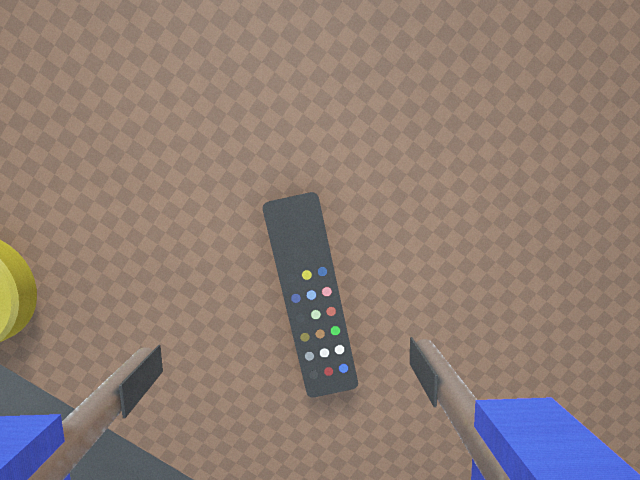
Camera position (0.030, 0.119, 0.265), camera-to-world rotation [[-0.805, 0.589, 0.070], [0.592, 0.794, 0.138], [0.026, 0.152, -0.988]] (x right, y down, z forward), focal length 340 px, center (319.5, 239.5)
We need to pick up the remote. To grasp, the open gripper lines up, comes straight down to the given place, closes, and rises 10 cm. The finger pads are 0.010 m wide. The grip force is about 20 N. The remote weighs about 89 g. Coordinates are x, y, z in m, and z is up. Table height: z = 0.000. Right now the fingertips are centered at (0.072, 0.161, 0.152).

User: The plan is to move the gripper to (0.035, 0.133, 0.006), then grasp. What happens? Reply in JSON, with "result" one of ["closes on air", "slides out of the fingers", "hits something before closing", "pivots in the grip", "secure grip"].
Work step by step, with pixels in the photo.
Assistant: Open fingertips: (258, 207) and (373, 205)
Their height above the table: 0.006 m
Way in: clear.
The fingers overlap it by 0.011 m from their tips.
Width at the pads: 0.042 m
Once gripped, the pads press on it head-on.
Weight: about 89 g
Center of mass: (312, 296), 0.072 m horizontally from the middle of where it's gripped
The pads can hold that.
Answer: {"result": "secure grip"}
